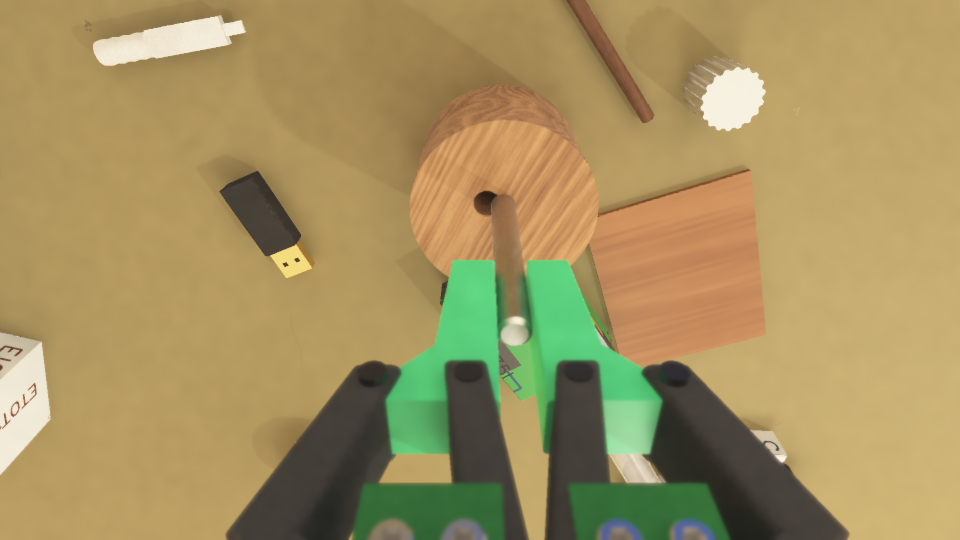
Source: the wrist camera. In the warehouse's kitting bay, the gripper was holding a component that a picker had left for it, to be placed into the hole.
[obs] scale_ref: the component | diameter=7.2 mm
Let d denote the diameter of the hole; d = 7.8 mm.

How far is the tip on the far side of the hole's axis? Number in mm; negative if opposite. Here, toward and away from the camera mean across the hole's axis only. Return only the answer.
0.4

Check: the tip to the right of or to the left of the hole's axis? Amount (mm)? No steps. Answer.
right, 4.8 mm

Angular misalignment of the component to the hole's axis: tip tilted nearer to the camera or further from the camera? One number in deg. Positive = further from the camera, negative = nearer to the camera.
0.0

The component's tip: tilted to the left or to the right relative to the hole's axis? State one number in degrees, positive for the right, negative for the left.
0.0
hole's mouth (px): (486, 203)
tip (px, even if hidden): (503, 204)
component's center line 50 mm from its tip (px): (511, 301)
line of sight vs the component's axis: 24.3 degrees
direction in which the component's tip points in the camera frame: [0.00, -0.52, 0.86]
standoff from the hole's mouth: 0.2 mm
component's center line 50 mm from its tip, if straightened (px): (511, 301)
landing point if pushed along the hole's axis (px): (503, 204)
